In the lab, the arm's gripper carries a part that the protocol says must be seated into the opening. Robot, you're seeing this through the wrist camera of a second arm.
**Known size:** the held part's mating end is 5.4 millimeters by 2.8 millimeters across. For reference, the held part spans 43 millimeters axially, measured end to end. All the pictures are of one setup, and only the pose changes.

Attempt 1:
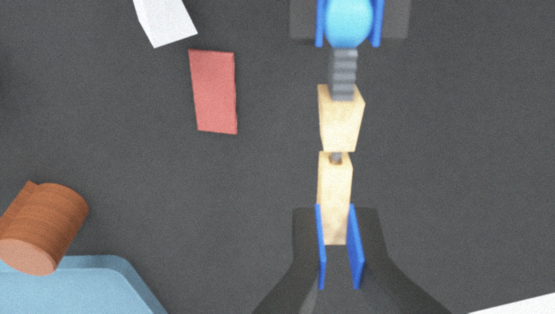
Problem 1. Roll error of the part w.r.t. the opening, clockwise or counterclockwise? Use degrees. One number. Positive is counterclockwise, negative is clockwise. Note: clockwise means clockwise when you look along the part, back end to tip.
0
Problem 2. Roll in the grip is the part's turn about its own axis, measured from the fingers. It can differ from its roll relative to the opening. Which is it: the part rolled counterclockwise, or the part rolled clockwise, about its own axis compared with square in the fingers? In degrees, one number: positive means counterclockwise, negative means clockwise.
0
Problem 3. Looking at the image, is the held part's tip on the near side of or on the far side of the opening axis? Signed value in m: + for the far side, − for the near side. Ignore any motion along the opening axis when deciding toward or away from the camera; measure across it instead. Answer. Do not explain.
0.000
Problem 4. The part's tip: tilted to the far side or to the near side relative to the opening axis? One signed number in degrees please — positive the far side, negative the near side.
0
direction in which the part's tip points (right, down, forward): [0.00, 0.89, 0.46]

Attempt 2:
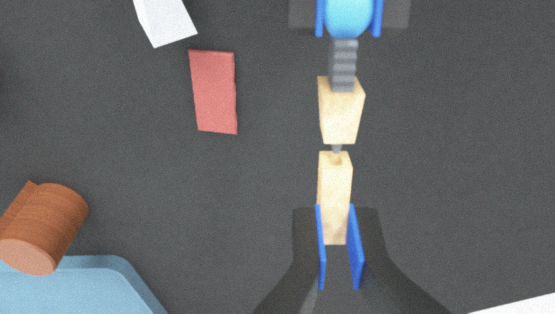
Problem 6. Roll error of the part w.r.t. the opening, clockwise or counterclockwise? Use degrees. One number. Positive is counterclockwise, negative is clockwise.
0
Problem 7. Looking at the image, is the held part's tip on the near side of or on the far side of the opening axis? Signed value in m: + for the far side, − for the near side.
0.000
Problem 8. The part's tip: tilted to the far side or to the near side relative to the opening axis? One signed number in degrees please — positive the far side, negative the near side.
0
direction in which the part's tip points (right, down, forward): [0.00, 0.89, 0.46]

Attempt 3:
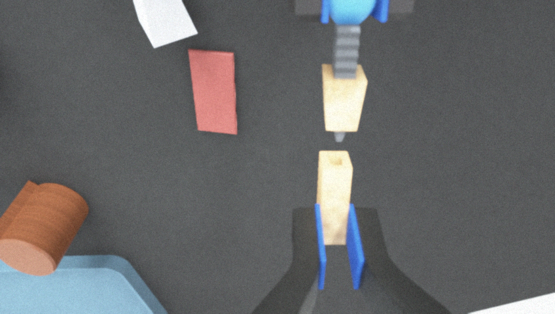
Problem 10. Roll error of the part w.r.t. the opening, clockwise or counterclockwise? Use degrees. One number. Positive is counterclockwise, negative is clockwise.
-3
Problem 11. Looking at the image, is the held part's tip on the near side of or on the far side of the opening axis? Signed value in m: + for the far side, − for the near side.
0.002
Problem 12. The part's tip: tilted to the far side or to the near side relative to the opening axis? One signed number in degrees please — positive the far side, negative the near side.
0
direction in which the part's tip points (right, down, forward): [0.00, 0.89, 0.46]
